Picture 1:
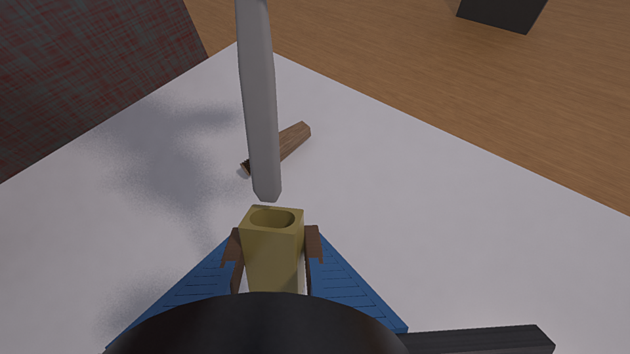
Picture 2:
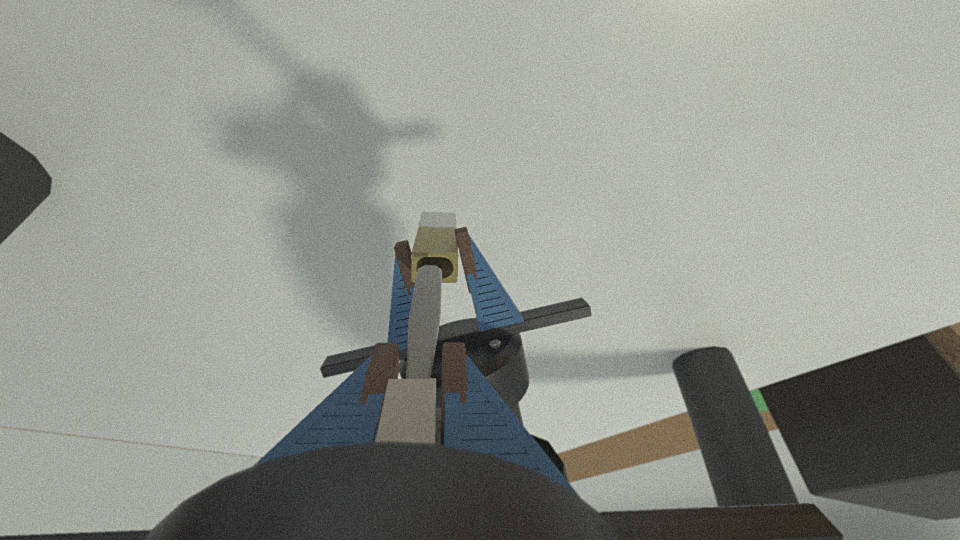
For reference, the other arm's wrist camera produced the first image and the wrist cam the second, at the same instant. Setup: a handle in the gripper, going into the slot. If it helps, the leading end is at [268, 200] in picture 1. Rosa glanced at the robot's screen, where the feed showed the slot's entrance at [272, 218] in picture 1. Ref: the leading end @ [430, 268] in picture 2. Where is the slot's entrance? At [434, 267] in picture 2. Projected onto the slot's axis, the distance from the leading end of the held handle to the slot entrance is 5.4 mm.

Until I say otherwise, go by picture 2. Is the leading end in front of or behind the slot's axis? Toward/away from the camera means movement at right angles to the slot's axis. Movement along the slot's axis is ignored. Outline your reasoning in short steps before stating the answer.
Picture 2: leading end at [430, 268], slot at [434, 267]
Picture 1: leading end at [268, 200], slot at [272, 218]
Let g be the gap along the axis, d the offset away from picture 2's camera, and s the offset to the right in picture 2
s ≈ -1.9 mm
In picture 2 it looks 0.2 mm out along the axis: 0.38 g + 0.92 d + 0.01 s = 0.2
In picture 1 it looks 5.9 mm out along the axis: 0.8 g - 0.54 d - 0.26 s = 5.9
Solving: g = 5.4 mm, d = -2.0 mm
So: in front
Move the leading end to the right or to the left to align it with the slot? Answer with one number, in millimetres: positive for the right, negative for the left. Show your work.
Leading end at [430, 268], slot at [434, 267]
Gap along the axis ≈ 5.4 mm
Pushed straight in, it lands at [430, 263]
Its miss has a component of 4.6 px to the left
Scale that way ≈ 2.46 px/mm
Offset = 4.6 / 2.46 = 1.9 mm
So: 1.9
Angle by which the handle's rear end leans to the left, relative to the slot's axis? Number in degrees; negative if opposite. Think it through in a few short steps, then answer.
Leading end at [430, 268]
50 mm back along its center line: [422, 336]
If it were straight, that would be at [422, 336]
The difference has a component of 0.8 px to the right
At about 3.61 px/mm, that's 0.8 / 3.61 = 0.2 mm
Its rear end leans asin(0.2 / 50) = 0° that way
So: 0
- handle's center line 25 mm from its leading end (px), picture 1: [261, 127]
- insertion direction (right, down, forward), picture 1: [-0.01, 0.88, 0.48]
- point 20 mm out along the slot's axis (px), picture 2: [432, 288]
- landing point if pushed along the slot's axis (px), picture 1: [269, 213]
